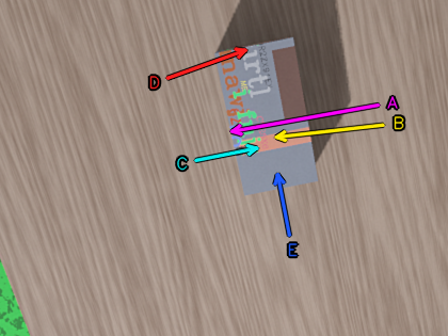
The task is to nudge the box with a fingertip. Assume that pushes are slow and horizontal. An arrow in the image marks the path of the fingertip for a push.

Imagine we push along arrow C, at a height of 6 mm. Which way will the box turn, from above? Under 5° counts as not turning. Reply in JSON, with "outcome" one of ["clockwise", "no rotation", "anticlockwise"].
{"outcome": "anticlockwise"}
